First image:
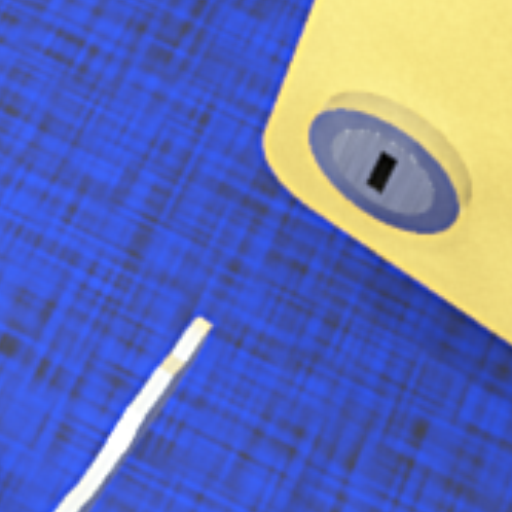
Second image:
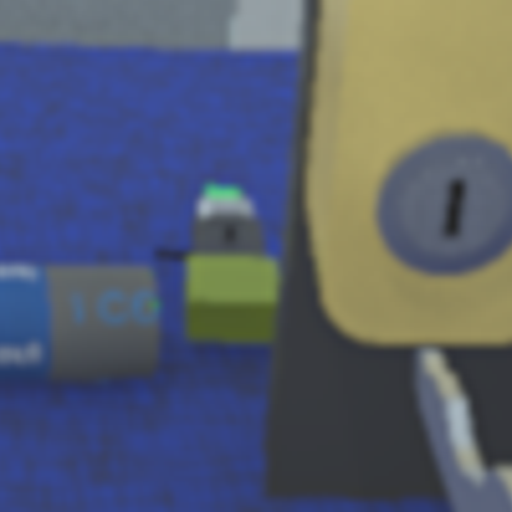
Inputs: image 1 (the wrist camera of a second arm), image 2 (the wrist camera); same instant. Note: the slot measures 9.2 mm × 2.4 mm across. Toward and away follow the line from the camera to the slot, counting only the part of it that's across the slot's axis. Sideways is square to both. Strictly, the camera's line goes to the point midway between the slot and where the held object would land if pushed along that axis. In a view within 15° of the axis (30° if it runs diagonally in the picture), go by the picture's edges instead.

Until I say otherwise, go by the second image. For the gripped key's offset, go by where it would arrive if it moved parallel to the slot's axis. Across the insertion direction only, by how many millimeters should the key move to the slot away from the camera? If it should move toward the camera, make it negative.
-4.7 mm
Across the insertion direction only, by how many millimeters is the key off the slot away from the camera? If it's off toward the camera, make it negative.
+4.7 mm
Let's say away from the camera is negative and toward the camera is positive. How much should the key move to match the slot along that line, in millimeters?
+4.7 mm
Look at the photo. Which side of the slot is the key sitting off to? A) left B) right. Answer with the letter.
A
